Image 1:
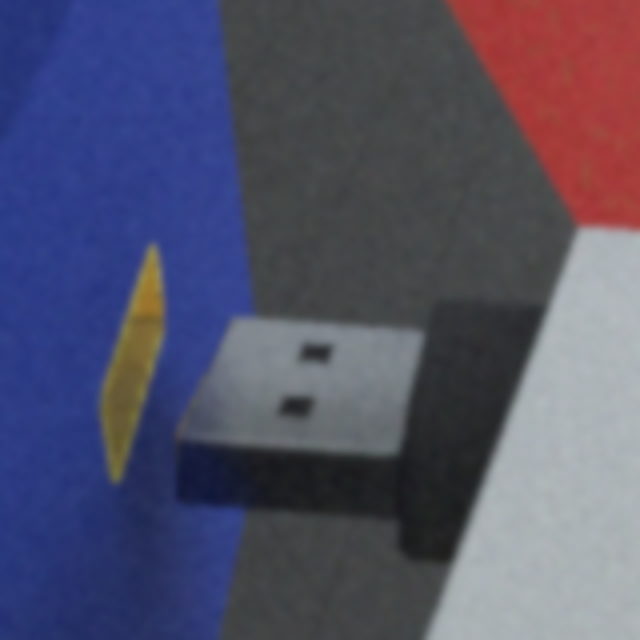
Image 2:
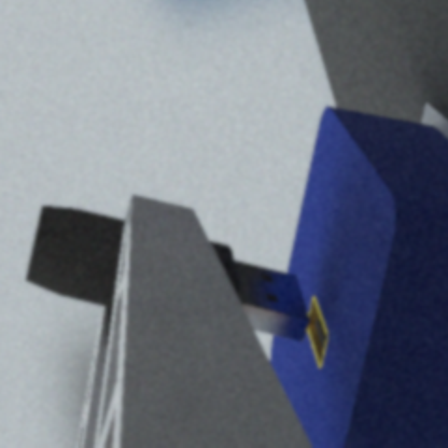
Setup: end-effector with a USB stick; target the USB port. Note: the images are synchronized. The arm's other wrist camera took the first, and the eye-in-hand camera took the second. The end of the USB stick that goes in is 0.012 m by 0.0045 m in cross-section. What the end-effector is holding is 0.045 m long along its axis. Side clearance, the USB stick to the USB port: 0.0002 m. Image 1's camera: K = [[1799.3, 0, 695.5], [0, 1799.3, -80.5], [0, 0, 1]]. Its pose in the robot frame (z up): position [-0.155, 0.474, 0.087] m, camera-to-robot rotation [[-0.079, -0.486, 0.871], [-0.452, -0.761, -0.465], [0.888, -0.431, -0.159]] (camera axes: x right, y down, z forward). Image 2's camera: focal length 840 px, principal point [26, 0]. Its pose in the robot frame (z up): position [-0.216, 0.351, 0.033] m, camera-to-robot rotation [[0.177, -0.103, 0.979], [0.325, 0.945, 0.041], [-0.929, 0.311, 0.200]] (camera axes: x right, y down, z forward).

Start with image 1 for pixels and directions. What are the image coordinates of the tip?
[204, 406]

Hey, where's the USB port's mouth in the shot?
[134, 358]

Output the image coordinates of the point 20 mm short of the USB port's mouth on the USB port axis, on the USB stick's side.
[498, 349]

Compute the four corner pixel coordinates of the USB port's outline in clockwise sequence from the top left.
[152, 252], [162, 320], [115, 474], [103, 402]

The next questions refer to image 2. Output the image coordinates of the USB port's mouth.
[317, 330]

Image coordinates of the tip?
[299, 307]

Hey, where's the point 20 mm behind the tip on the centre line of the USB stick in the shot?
[180, 278]

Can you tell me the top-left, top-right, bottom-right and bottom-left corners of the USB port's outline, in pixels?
[313, 298], [327, 336], [320, 365], [307, 324]

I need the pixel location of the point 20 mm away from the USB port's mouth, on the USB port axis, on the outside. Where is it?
[195, 303]

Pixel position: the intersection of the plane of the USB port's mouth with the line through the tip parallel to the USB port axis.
[321, 312]

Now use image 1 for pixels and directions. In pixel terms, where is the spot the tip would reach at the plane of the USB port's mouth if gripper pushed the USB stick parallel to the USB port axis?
[141, 407]

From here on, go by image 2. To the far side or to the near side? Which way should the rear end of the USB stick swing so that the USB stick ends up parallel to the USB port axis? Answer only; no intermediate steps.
Far side

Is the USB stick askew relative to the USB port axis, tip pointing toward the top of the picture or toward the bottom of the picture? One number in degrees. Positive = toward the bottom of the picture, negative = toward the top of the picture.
1

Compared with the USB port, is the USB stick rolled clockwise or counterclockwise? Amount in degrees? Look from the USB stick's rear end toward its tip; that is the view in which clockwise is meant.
8 degrees clockwise

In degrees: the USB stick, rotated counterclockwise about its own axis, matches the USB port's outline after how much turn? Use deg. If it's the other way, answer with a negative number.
8

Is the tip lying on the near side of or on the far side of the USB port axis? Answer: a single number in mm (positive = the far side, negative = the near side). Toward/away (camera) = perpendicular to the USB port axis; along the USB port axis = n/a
-1.7

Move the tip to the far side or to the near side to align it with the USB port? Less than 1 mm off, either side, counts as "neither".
Far side

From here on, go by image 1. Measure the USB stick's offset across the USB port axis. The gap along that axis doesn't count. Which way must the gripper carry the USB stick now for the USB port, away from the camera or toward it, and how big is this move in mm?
Toward the camera, 2.1 mm.

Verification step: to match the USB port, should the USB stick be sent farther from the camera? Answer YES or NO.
NO
